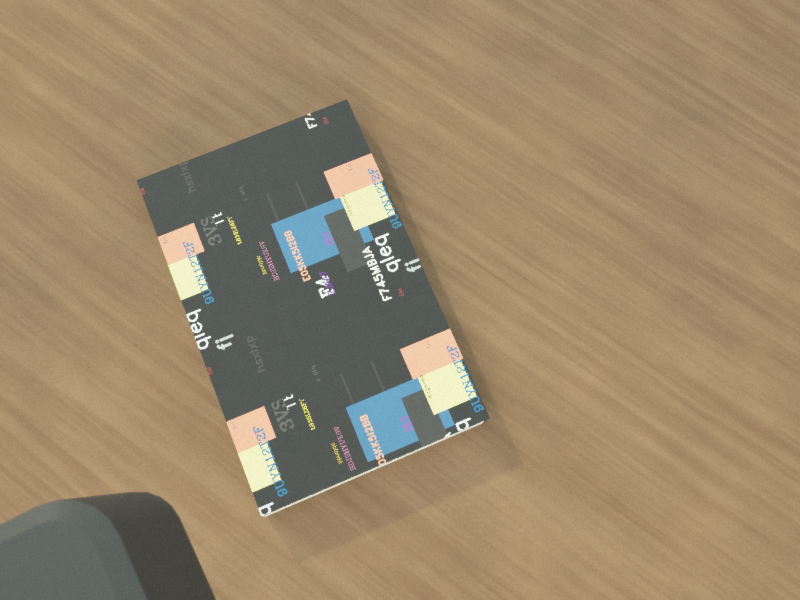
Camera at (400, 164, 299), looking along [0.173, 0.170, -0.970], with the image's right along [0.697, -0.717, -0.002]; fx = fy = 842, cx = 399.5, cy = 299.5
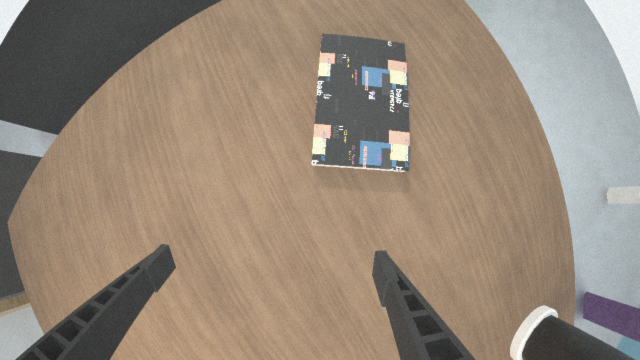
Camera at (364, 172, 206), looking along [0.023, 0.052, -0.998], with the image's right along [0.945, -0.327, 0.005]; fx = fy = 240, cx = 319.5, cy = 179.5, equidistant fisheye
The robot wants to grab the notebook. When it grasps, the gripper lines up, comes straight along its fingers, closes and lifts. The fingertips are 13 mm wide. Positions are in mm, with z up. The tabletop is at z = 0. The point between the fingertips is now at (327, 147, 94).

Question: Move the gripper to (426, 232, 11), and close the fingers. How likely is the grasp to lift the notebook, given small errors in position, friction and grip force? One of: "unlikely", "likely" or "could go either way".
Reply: could go either way
